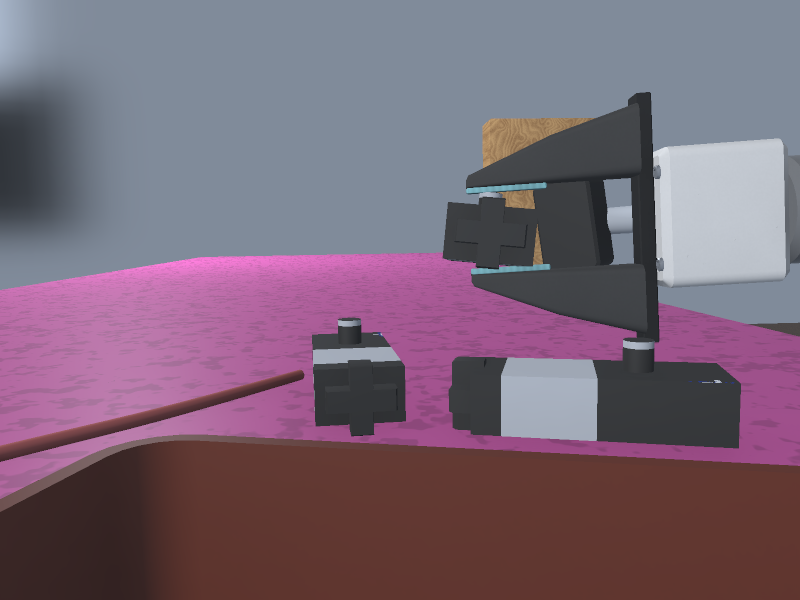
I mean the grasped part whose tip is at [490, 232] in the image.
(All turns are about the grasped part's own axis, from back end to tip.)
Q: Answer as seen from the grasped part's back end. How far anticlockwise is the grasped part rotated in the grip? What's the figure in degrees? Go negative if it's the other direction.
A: 9
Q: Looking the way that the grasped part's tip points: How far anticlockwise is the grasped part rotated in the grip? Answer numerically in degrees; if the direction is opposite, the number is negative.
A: 9
